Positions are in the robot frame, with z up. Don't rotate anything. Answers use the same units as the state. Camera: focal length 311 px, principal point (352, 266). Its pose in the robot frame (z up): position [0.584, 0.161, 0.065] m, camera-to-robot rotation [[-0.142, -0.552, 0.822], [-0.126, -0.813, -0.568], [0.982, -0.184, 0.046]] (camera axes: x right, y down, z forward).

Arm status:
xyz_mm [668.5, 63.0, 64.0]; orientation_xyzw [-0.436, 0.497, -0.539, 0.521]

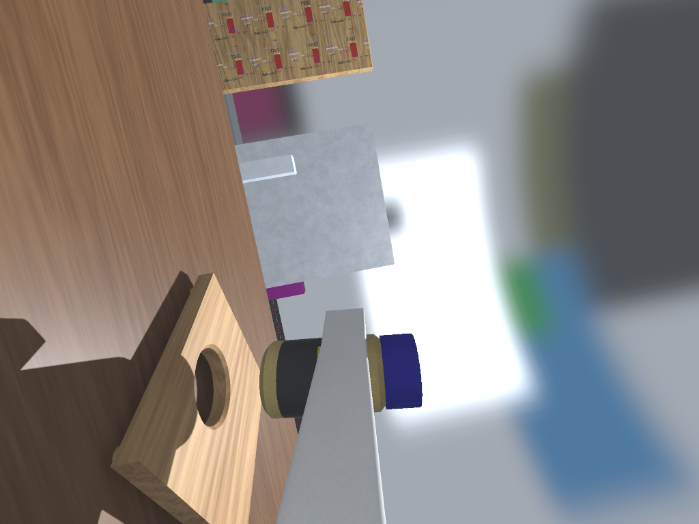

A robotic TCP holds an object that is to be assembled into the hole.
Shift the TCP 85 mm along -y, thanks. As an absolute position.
[668.5, -22.0, 64.0]
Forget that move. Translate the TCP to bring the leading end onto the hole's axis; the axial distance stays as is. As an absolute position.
[673.0, 60.2, 64.0]
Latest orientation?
[-0.436, 0.497, -0.539, 0.521]
